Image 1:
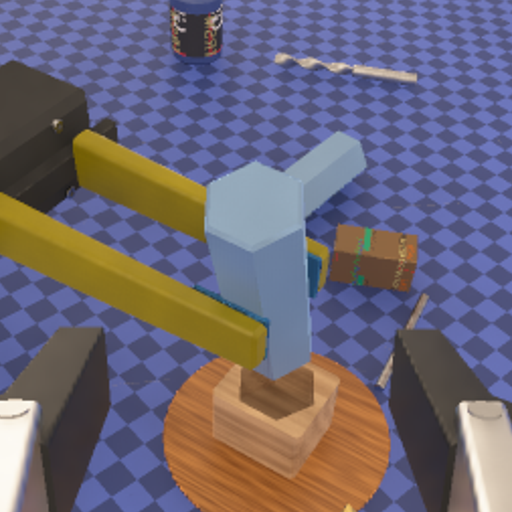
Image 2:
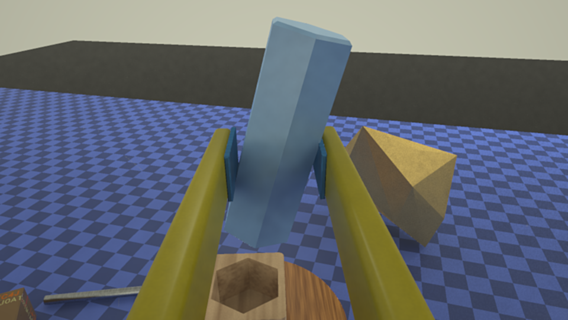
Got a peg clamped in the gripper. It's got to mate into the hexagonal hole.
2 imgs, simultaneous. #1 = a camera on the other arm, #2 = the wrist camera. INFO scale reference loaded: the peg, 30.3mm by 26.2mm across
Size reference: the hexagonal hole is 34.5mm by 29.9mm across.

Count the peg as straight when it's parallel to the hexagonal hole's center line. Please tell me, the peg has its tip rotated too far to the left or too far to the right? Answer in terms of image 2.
Too far to the left.
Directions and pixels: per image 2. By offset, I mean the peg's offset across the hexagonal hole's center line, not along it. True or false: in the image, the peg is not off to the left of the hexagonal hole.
True
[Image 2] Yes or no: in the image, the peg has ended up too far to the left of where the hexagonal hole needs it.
No
